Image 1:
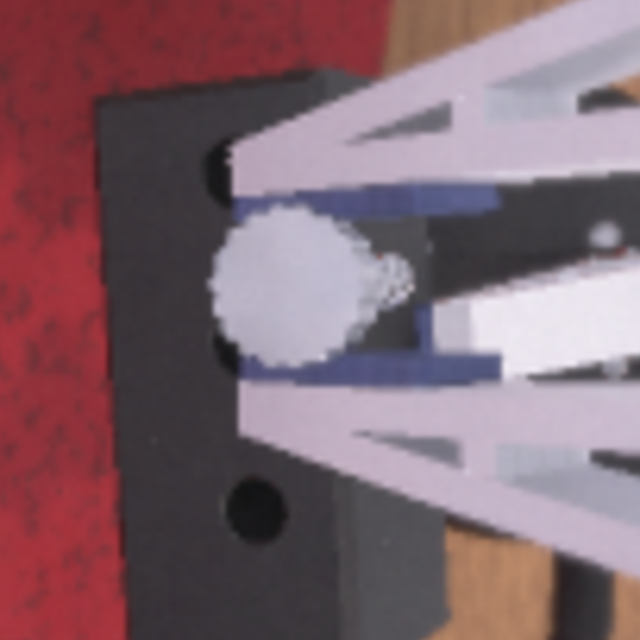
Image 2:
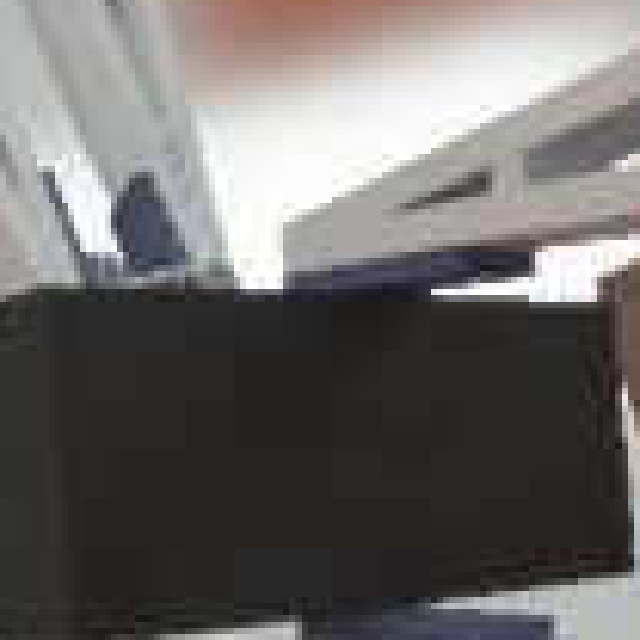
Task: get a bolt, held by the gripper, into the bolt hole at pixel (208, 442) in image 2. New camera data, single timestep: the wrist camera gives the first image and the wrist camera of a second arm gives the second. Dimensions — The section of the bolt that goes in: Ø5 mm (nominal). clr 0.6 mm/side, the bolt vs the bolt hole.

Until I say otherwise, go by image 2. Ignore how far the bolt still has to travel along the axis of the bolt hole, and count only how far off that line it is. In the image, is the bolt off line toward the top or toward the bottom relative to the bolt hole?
Toward the top
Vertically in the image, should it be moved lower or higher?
Lower
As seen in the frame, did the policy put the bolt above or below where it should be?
Above
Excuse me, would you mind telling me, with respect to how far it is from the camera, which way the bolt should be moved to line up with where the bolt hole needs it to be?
Nearer the camera
